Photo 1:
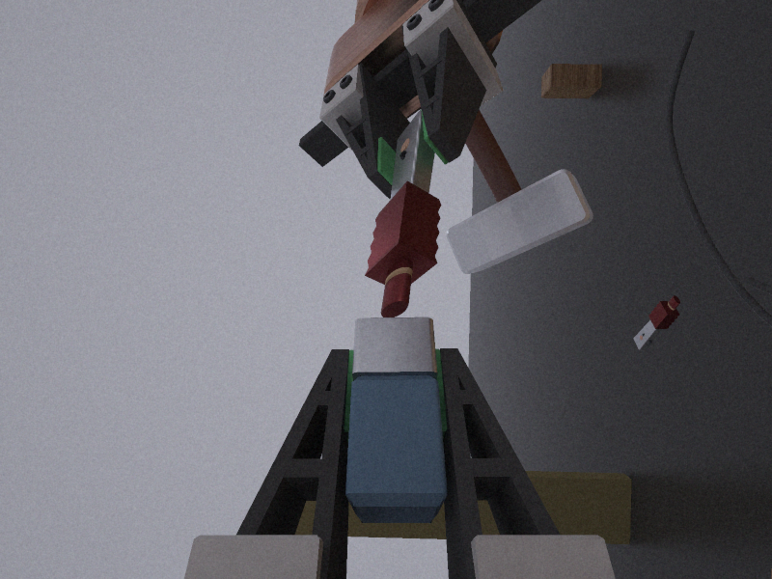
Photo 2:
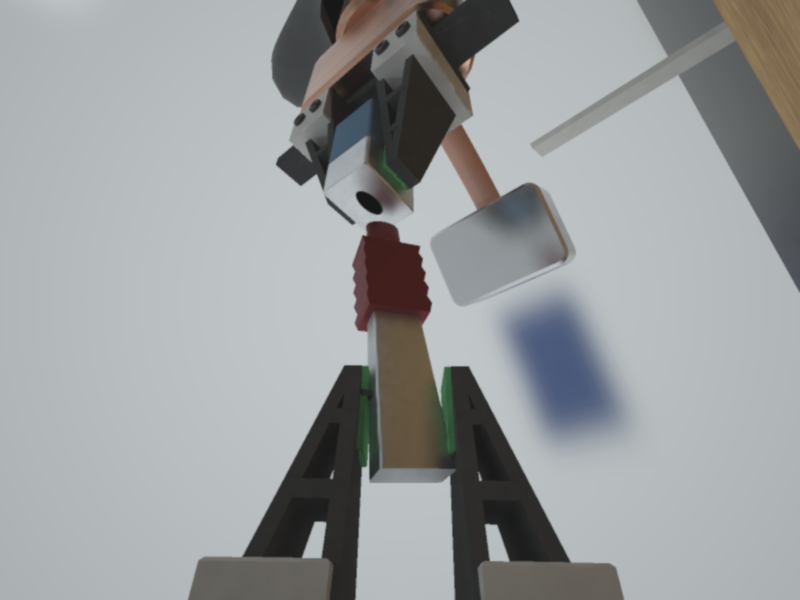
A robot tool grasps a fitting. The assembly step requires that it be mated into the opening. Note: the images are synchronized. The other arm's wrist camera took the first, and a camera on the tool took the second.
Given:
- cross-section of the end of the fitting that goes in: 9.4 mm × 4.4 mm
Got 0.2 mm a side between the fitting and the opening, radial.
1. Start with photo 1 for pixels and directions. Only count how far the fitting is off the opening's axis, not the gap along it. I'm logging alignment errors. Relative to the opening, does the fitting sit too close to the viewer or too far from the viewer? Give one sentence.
It sits too close to the viewer.
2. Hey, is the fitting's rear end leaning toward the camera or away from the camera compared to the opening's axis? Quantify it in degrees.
toward, 2°
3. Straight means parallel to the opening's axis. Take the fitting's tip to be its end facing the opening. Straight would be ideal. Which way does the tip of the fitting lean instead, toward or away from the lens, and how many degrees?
Away from the lens, 2°
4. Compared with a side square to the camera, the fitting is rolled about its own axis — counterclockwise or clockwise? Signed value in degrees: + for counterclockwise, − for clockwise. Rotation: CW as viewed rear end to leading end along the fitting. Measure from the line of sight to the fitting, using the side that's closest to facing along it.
28
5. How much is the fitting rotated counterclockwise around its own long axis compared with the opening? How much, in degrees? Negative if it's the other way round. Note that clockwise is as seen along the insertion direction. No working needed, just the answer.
33
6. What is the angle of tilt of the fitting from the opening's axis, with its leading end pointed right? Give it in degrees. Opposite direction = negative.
-7
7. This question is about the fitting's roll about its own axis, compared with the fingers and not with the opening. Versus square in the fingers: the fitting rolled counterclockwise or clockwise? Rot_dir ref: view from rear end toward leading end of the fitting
clockwise
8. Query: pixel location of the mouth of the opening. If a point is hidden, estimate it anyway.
(394, 342)
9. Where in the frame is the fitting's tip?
(394, 310)
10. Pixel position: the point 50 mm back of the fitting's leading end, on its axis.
(413, 165)
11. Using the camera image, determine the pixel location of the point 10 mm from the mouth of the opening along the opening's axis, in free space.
(393, 305)
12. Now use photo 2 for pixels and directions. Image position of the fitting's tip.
(382, 227)
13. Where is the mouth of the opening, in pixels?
(369, 203)
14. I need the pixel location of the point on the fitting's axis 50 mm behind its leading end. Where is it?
(402, 389)
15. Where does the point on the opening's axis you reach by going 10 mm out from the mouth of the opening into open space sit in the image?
(367, 228)
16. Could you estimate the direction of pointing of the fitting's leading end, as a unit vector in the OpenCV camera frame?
[-0.11, -0.76, 0.64]
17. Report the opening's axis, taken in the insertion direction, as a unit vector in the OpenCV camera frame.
[0.02, -0.79, 0.61]
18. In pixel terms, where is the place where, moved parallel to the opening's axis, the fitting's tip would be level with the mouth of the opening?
(382, 215)
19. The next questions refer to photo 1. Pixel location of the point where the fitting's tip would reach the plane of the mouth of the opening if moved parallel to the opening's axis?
(394, 328)
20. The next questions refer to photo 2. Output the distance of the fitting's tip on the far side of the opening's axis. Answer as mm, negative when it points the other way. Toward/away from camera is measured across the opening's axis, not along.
4.1
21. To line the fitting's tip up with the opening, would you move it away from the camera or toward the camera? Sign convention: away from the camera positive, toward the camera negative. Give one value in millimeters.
-4.1
